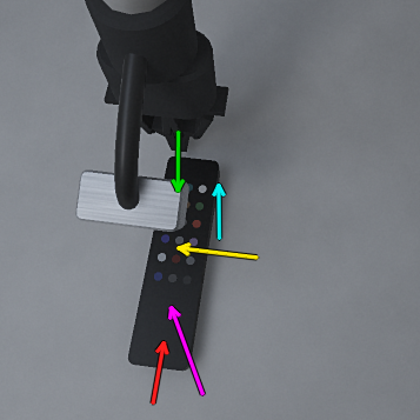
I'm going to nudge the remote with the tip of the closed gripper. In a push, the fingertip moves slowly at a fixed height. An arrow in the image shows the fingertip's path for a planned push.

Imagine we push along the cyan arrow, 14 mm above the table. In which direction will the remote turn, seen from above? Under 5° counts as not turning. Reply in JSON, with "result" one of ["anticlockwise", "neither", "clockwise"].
{"result": "neither"}
